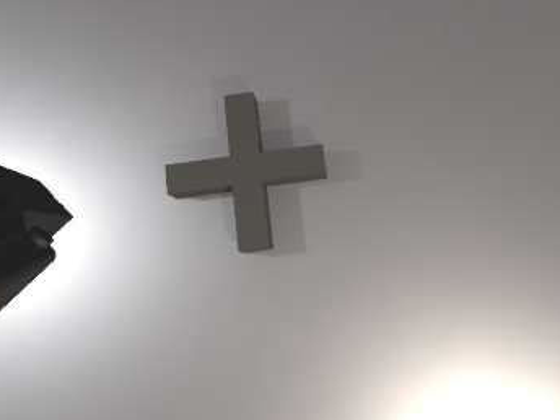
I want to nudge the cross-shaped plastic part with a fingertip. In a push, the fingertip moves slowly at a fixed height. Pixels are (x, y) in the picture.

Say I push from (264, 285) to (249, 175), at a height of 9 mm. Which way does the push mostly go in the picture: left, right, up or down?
up

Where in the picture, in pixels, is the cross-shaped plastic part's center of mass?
(248, 171)

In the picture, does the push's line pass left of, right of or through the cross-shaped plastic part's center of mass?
Through it

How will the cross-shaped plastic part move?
It slides along with almost no turn.
